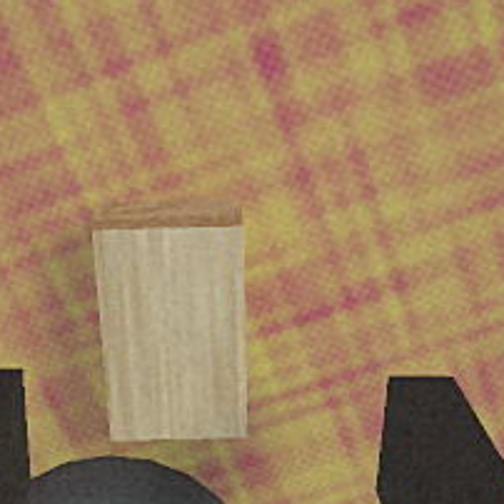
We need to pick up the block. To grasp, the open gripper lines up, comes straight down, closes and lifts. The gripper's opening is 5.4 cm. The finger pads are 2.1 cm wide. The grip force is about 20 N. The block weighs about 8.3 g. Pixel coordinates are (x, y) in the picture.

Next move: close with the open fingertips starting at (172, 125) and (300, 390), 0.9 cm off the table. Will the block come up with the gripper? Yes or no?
No
